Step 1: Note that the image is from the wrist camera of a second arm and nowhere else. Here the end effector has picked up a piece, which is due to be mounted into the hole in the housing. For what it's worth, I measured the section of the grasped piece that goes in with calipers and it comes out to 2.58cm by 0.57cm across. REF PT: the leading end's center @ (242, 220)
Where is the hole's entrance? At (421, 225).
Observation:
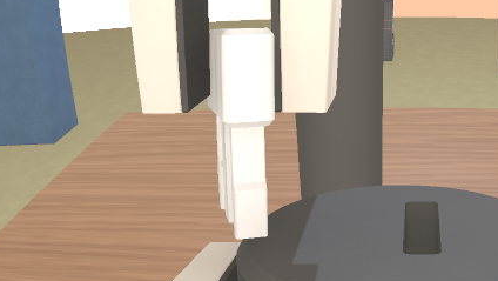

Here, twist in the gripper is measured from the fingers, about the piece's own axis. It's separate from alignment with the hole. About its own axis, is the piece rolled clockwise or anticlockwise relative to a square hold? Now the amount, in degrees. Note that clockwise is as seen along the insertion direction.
Anticlockwise, 23°

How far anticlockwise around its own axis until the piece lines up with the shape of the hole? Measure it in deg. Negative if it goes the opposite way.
-23

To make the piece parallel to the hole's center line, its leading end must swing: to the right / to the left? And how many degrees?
Right, 2°

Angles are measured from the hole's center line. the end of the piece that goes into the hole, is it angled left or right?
left

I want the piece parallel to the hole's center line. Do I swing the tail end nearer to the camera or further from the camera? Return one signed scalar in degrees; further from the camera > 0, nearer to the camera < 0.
-4

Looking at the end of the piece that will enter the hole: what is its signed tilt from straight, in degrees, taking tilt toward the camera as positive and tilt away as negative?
4°

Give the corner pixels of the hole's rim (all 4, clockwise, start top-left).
(405, 201), (437, 201), (441, 254), (402, 254)

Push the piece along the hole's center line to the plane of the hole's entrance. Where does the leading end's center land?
(242, 227)

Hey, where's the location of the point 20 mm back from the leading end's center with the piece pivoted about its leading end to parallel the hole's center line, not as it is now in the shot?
(233, 115)
